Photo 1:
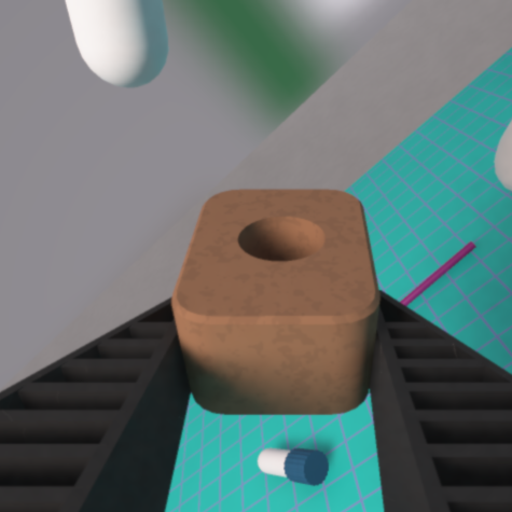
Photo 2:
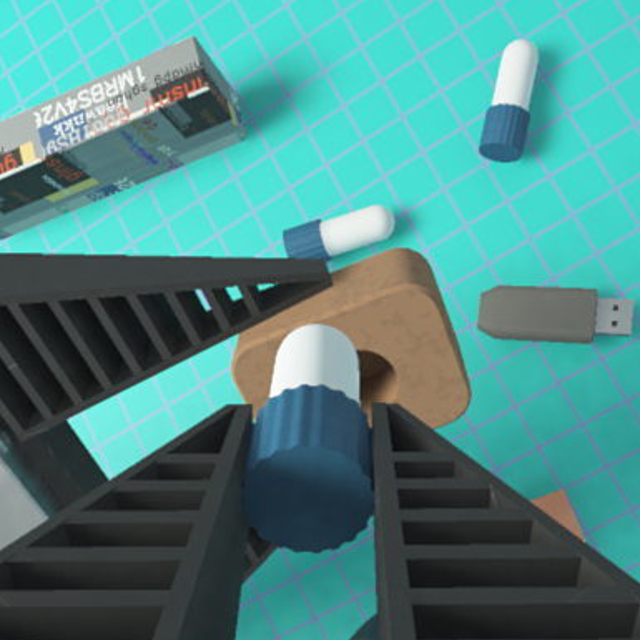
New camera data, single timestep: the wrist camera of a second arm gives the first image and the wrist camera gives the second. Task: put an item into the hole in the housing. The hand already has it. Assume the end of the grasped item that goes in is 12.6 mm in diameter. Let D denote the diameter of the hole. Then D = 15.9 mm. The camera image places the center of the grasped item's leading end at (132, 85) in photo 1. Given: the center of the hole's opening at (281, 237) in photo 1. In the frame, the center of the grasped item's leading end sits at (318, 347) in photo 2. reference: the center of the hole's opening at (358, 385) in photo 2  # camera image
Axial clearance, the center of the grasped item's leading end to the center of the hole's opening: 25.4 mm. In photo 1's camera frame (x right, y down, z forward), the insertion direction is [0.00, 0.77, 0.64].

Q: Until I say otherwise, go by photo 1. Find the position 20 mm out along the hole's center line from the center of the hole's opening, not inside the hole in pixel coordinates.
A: (277, 125)

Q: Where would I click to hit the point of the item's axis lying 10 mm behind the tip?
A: (116, 7)

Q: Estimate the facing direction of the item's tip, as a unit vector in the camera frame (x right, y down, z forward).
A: [0.00, 0.77, 0.64]

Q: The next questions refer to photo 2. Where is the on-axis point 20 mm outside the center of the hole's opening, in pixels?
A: (360, 438)

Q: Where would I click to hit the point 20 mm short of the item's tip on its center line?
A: (314, 411)

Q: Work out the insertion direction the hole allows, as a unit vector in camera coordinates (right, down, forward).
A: [0.00, -0.55, 0.83]

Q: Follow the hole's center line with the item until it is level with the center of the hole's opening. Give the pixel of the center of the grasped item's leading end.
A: (322, 288)

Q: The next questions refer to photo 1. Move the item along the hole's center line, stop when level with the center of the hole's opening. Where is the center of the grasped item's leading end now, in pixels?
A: (163, 233)

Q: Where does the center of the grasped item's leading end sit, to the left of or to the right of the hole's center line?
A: left

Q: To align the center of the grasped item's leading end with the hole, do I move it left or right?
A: right

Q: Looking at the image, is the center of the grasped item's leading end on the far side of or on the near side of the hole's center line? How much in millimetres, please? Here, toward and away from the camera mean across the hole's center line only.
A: far side, 5.4 mm

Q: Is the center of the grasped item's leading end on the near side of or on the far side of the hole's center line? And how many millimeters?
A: far side, 5.4 mm

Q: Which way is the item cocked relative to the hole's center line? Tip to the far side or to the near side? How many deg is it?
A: 0 deg
